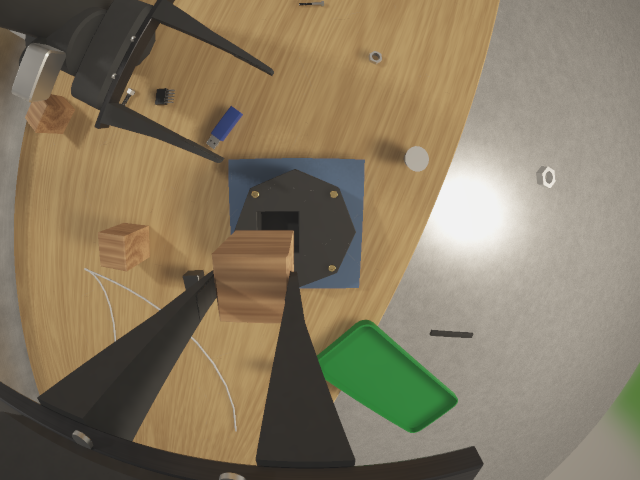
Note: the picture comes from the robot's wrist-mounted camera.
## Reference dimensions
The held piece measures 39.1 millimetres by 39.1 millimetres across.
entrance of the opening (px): (277, 232)
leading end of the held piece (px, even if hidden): (265, 257)
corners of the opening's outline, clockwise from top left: (256, 211), (298, 211), (298, 252), (258, 252)
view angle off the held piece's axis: 20°
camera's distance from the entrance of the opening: 27.6 cm
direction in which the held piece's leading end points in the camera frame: [-0.04, -0.25, 0.97]
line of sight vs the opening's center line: 14°
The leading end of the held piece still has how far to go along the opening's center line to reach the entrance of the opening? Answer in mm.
Unclear when looking along the axis: roughly 67 to 95 mm. A look from the side would help.
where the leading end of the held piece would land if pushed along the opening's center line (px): (277, 232)
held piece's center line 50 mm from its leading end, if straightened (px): (252, 286)
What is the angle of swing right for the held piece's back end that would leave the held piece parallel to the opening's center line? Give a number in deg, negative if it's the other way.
0
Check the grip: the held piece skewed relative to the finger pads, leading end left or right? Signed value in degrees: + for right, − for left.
-1
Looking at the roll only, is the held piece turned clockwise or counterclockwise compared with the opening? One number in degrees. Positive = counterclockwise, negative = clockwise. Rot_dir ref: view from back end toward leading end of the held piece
0
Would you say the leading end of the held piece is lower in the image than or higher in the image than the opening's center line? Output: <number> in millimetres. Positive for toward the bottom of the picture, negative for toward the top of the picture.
0.0
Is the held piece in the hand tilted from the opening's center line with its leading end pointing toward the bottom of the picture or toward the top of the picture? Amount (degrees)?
0°
